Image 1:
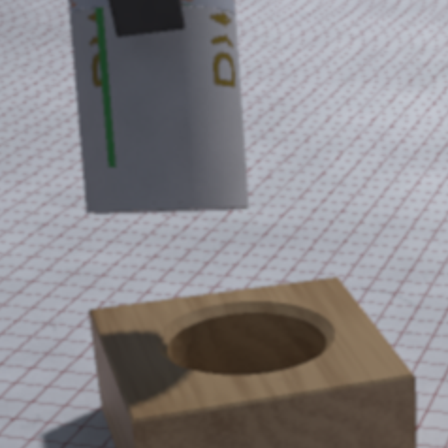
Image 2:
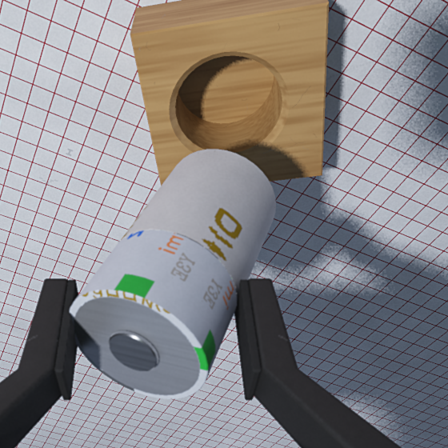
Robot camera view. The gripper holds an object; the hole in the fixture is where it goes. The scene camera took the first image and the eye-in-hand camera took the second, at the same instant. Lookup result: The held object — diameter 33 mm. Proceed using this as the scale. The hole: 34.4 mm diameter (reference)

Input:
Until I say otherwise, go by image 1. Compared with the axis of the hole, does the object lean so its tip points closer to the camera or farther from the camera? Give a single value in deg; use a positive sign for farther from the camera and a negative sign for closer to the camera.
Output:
-20
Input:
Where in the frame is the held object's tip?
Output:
(168, 211)
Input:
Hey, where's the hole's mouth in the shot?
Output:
(247, 336)
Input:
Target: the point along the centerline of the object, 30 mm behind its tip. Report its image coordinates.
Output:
(157, 64)
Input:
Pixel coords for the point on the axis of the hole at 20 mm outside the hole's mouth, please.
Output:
(240, 251)
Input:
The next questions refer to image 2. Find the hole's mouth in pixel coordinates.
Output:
(228, 110)
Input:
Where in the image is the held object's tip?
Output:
(221, 198)
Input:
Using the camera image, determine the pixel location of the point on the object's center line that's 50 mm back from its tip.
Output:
(154, 313)
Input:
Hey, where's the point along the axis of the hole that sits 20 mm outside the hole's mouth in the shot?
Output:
(232, 142)
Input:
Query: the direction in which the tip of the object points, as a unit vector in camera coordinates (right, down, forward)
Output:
[0.39, -0.59, 0.71]
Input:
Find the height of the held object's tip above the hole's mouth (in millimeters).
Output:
28.6 mm
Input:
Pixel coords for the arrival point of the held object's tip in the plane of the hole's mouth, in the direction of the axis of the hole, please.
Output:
(217, 148)
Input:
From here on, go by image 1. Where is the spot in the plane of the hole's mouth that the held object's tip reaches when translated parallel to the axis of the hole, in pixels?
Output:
(181, 335)
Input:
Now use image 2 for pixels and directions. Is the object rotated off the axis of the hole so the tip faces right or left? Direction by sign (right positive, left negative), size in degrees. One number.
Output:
20
